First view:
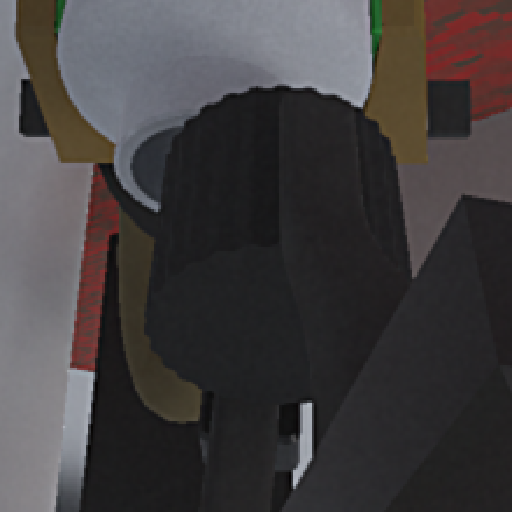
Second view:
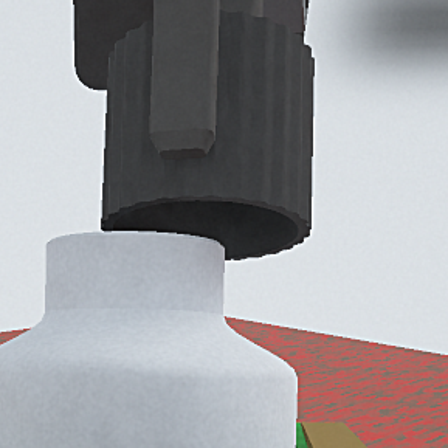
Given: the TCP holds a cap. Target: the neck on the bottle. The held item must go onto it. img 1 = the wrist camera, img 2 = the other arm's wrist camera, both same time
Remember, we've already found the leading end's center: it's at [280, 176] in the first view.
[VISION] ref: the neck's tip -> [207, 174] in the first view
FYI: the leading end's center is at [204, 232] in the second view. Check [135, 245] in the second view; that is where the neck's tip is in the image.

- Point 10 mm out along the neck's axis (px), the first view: [202, 233]
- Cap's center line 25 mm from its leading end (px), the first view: [281, 327]
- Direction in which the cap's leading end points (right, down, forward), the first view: [0.00, -0.72, 0.69]
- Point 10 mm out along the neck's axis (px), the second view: [136, 176]
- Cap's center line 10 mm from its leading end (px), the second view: [206, 168]
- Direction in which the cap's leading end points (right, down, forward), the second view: [-0.04, 0.99, -0.10]
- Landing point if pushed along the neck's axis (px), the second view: [204, 249]
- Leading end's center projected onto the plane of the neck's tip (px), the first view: [281, 162]
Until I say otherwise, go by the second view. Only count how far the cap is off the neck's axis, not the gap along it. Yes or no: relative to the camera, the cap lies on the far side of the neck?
Yes
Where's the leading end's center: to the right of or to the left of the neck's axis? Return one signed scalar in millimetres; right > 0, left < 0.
10
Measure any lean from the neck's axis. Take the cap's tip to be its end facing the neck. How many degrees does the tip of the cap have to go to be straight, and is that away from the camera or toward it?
8.7°, away from the camera
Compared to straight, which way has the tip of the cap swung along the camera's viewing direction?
Toward the camera
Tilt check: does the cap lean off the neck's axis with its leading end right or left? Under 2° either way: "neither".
neither
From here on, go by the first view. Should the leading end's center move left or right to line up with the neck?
Left
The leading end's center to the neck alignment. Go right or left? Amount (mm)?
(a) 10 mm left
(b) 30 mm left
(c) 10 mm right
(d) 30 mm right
a
